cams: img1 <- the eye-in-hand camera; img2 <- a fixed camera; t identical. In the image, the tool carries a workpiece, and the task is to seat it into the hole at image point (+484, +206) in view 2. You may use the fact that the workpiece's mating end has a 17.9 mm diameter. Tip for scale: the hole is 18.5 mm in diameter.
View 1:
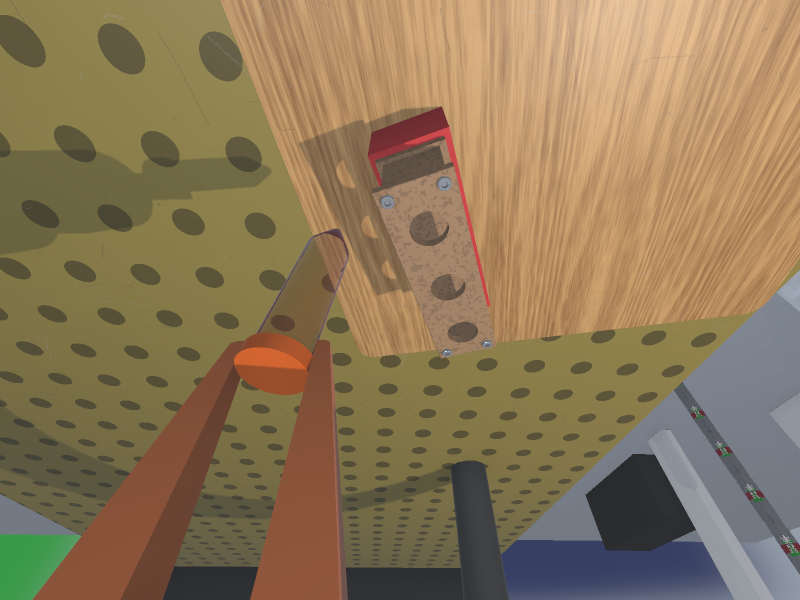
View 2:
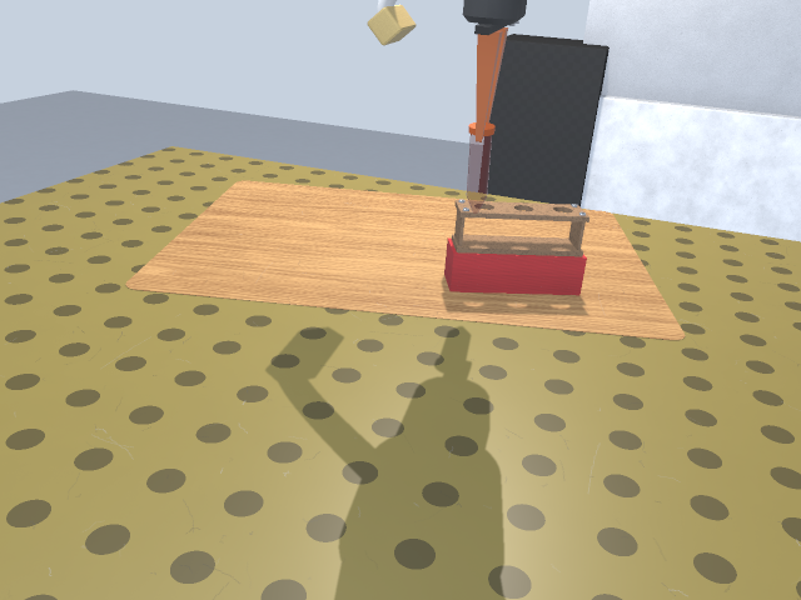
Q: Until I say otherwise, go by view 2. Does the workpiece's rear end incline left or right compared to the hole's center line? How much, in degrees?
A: left, 2°
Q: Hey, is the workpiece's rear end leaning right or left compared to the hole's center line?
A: left
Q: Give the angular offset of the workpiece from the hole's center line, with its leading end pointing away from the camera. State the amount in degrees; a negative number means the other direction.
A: 6
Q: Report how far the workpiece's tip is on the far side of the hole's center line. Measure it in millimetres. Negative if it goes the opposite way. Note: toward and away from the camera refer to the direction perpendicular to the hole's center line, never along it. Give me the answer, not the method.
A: -41
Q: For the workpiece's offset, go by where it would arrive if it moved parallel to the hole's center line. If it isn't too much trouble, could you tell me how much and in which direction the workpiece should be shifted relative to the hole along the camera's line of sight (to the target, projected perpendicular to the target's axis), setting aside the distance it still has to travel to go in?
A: 41 mm away from the camera
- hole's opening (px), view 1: (429, 229)
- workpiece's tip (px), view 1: (336, 232)
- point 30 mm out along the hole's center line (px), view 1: (434, 268)
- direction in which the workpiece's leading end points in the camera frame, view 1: [0.10, -0.65, 0.75]
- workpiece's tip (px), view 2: (475, 212)
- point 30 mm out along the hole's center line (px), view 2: (487, 175)
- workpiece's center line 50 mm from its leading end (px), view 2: (479, 158)
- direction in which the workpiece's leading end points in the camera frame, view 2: [-0.02, 0.86, 0.51]
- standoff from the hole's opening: 6 mm
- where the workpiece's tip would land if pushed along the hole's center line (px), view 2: (474, 219)
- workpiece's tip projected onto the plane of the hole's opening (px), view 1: (338, 225)
